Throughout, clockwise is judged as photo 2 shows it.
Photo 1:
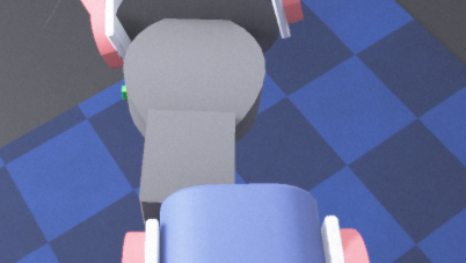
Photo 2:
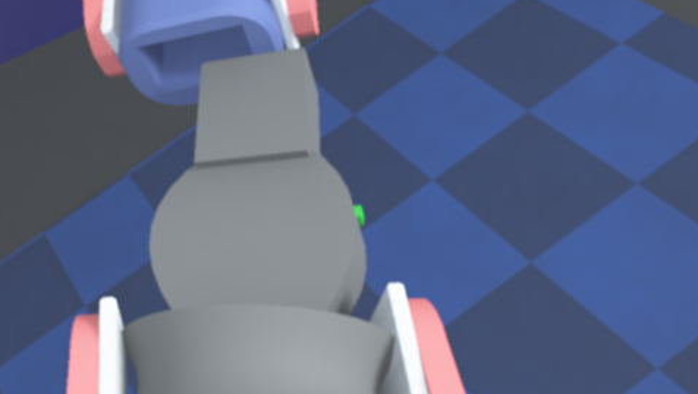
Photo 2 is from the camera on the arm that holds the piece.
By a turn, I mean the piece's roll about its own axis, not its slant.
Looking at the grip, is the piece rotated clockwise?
No

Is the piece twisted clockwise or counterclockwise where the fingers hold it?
Counterclockwise

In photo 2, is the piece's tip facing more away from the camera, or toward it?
Away
